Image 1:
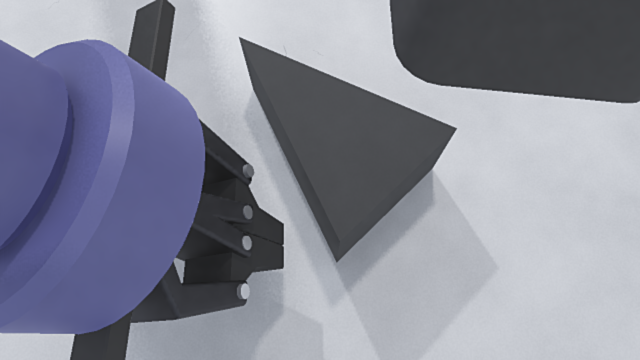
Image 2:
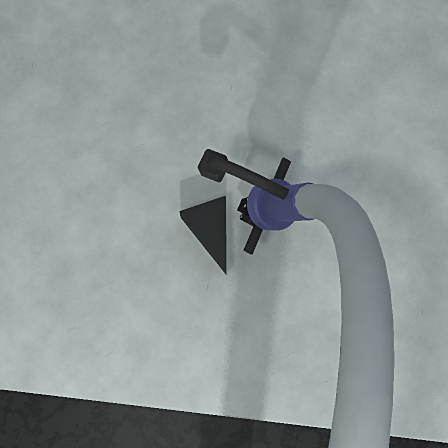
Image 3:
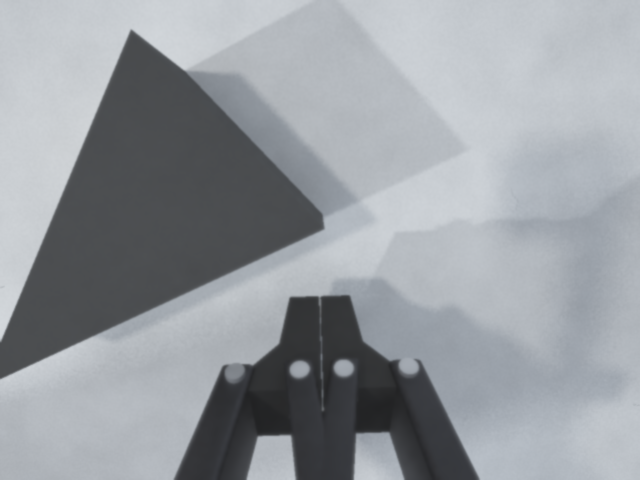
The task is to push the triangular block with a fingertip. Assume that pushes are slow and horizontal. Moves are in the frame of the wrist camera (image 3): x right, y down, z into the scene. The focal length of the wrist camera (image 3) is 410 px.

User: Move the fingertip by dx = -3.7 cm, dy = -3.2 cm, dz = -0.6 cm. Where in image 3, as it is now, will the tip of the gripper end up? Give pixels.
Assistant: [194, 211]

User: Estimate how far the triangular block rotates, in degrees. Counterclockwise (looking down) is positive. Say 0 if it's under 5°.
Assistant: 23
